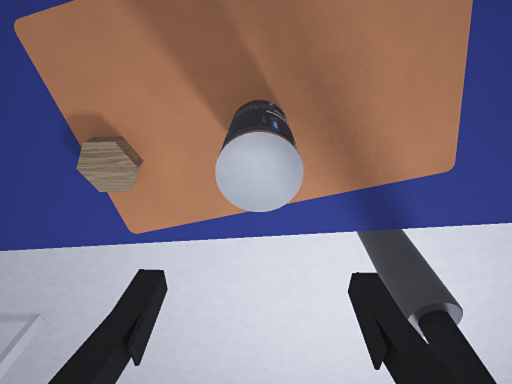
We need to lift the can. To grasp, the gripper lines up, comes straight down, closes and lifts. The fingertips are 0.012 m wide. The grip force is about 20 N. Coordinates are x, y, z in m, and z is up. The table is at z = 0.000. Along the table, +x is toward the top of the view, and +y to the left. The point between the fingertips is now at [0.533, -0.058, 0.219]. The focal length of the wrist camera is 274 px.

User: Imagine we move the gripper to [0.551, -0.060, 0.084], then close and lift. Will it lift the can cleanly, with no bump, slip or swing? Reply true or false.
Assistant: true

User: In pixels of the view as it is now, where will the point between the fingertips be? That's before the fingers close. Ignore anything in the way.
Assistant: [260, 144]

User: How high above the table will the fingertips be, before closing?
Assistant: 0.084 m

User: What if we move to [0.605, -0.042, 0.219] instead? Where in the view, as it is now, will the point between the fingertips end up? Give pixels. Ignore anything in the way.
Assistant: [208, 123]

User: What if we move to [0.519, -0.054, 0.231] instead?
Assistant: [246, 326]
